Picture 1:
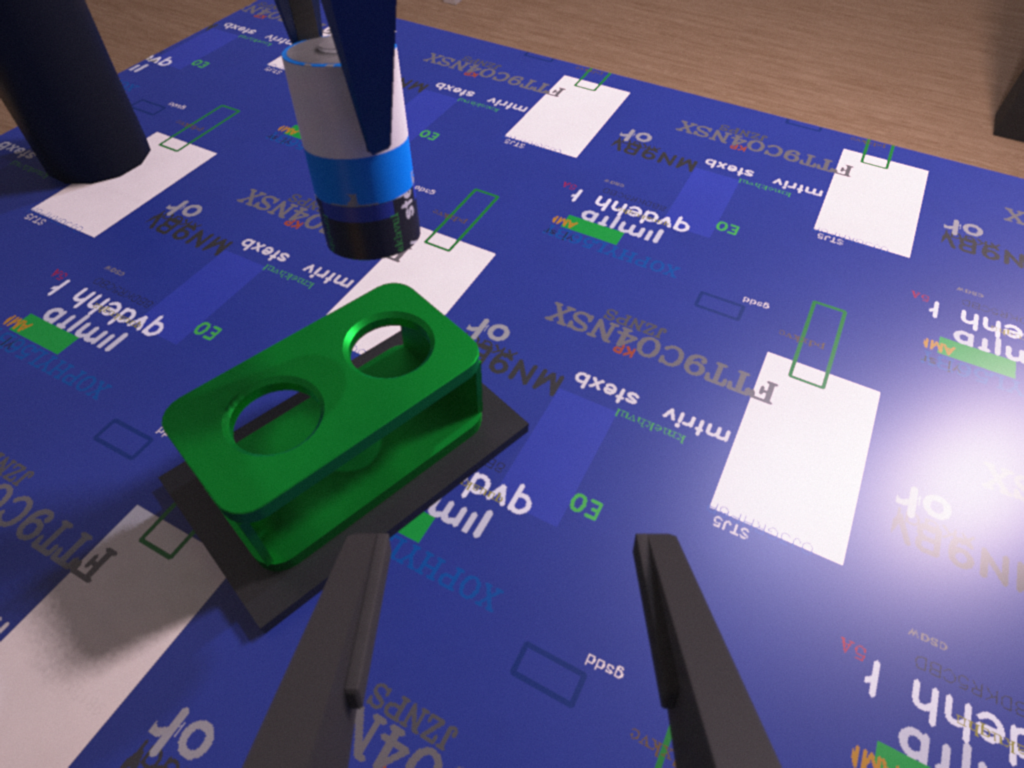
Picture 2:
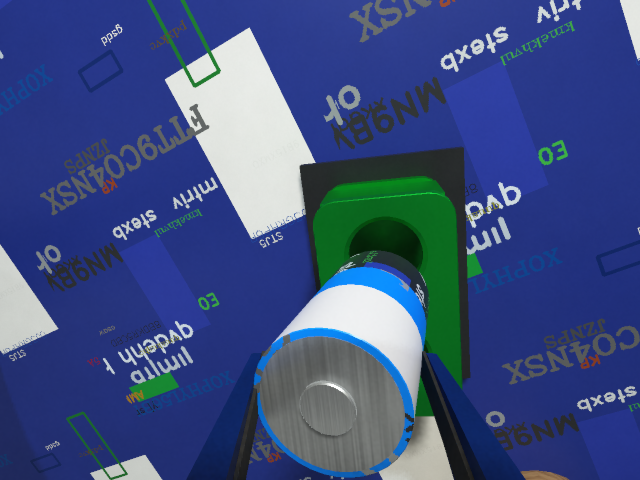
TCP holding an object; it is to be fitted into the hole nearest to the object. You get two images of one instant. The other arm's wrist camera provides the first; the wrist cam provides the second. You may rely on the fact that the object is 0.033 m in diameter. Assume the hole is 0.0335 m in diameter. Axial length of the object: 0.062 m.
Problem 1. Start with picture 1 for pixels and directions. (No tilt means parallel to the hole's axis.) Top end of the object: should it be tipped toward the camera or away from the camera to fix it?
toward
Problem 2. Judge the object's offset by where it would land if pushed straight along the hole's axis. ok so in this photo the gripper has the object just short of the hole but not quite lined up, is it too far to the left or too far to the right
too far to the right
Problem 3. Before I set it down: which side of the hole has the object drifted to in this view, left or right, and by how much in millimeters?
Right, 2.1 millimeters
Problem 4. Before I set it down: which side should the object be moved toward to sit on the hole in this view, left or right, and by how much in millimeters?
Left, 2.1 millimeters
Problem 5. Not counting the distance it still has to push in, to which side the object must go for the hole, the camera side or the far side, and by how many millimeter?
To the camera side, 3.9 mm.
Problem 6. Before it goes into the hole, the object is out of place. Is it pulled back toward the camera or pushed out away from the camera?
Pushed out
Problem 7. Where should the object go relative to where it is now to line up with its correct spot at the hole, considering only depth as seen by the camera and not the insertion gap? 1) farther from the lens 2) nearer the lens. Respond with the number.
2
